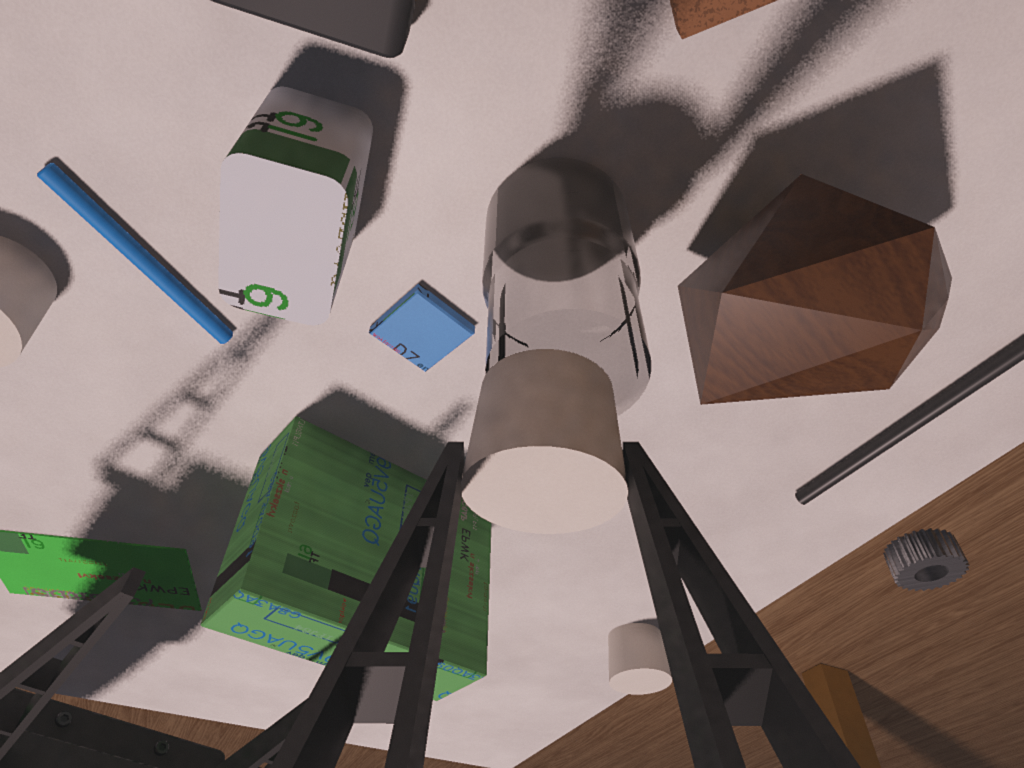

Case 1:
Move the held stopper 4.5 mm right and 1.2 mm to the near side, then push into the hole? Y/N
No. Swing the held stopper's back end 4° right and 6° to the near side, pivoting on its leading end. Then make that move, and push it straight in.
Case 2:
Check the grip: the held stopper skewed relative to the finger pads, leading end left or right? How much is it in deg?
3° right
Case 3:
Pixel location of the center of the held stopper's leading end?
[546, 393]
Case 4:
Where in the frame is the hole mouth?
[567, 374]
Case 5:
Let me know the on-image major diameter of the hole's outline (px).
141
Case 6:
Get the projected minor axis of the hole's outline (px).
102
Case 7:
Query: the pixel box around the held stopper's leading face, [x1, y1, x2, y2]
[481, 348, 613, 432]
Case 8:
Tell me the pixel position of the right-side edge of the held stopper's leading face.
[613, 392]
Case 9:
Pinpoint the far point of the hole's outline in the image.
[570, 421]
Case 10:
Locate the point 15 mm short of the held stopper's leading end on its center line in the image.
[544, 455]
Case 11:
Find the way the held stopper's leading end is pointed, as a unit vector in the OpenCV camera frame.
[0.06, -0.77, 0.64]
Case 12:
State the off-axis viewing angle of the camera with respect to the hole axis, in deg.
43
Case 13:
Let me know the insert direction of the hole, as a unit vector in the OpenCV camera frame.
[0.01, -0.70, 0.72]
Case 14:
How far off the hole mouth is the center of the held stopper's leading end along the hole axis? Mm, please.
4.0 mm
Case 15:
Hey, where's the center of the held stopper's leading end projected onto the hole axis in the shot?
[569, 388]
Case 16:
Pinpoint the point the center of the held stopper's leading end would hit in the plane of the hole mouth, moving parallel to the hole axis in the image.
[546, 379]
